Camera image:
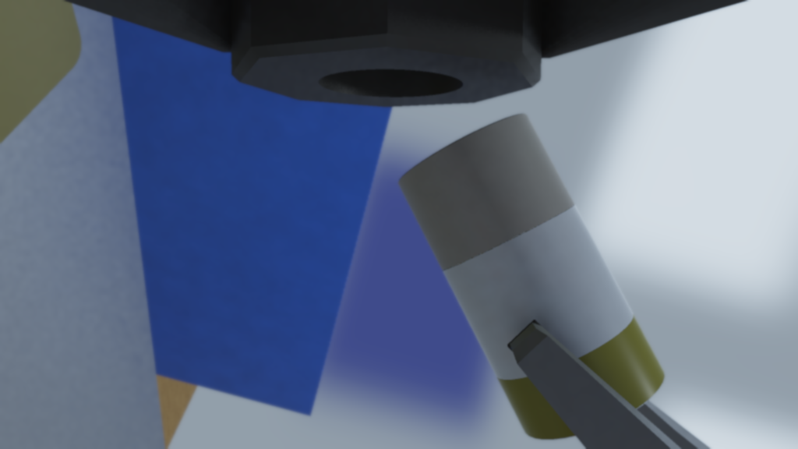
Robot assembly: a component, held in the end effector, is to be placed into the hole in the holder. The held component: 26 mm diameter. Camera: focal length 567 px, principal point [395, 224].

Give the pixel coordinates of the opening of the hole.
[390, 84]
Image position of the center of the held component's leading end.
[460, 149]
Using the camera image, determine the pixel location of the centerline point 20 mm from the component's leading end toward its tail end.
[512, 247]
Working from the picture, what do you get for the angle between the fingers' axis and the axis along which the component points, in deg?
18
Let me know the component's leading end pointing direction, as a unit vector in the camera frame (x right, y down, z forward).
[-0.45, -0.89, 0.07]
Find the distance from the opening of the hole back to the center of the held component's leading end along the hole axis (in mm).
12.0
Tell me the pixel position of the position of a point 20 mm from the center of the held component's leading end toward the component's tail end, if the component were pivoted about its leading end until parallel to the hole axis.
[458, 259]
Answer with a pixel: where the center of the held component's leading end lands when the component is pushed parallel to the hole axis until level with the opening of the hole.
[462, 81]
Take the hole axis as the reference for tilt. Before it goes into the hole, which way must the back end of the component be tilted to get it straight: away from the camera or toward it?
The back end must be tilted 6° away from the camera.
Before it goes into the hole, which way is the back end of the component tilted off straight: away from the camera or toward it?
The back end is tilted 6° toward the camera.
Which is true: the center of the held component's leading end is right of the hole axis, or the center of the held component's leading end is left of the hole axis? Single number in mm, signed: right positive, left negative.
13.0
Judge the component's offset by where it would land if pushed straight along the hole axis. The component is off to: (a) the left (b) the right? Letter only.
b
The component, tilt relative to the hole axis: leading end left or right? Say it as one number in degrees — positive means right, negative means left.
-28
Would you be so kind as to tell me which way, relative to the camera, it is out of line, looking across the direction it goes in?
Toward the camera
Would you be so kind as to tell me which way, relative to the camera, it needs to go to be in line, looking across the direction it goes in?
Away from the camera
